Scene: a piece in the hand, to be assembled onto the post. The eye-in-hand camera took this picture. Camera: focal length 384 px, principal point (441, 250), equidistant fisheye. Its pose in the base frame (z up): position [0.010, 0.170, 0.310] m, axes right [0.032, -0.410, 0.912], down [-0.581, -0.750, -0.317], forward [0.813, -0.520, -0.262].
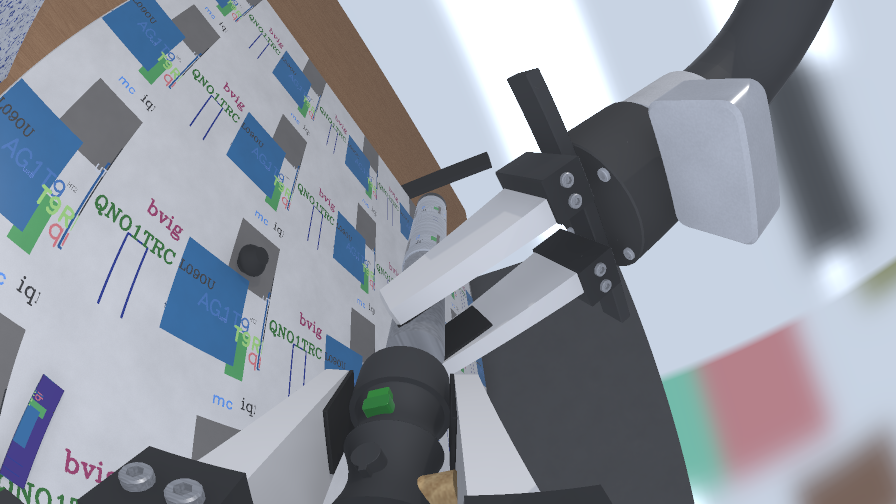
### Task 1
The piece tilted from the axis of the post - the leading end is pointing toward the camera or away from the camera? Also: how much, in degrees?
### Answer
Away, 6 degrees
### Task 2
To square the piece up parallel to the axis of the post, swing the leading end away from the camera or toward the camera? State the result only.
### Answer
Toward
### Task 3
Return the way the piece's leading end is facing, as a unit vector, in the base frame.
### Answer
[0.95, -0.28, -0.15]
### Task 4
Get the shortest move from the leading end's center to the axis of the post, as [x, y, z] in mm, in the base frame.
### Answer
[0.3, -0.1, 2.5]
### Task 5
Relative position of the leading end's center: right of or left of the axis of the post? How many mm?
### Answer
Left, 2.2 mm
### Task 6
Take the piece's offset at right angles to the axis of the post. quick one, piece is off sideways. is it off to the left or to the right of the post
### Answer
to the left
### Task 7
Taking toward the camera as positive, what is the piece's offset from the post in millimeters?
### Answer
-1.2 mm
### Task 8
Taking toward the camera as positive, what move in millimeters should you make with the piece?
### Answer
1.2 mm
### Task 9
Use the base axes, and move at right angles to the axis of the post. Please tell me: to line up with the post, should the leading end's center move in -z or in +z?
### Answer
+z
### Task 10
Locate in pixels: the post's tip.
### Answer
(414, 354)
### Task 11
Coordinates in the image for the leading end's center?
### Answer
(404, 383)
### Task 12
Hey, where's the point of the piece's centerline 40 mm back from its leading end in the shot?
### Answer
(388, 491)
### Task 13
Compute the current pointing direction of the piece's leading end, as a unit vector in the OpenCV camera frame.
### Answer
[0.01, -0.29, 0.96]
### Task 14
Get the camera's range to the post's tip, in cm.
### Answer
12.4 cm
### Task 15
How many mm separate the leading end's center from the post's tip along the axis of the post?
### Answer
12.8 mm
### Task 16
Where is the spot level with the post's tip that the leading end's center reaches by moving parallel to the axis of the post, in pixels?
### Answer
(407, 357)
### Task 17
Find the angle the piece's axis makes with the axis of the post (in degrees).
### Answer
6 degrees
